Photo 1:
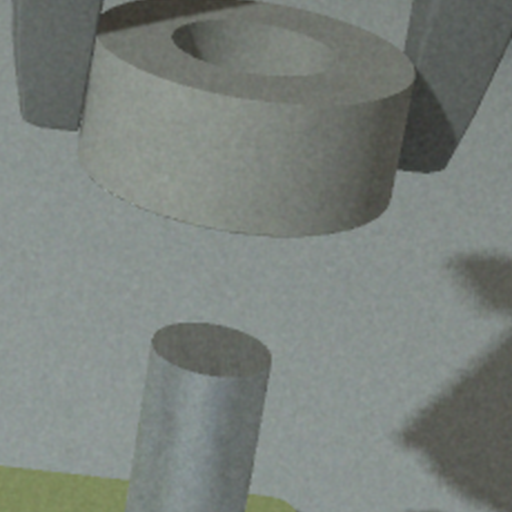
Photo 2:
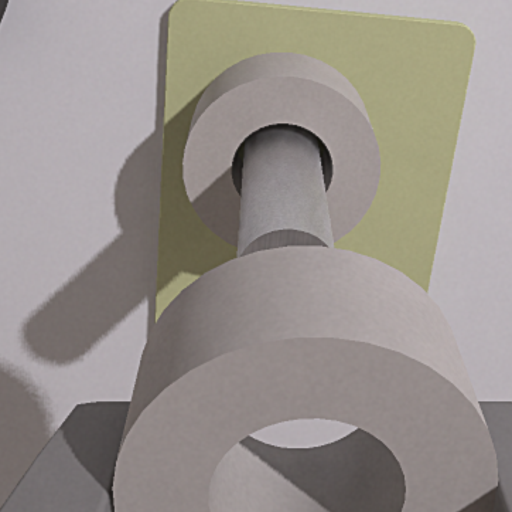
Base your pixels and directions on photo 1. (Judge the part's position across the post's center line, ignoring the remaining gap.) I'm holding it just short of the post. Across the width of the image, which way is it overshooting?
To the left.
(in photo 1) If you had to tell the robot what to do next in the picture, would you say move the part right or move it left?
I'd say move it right.
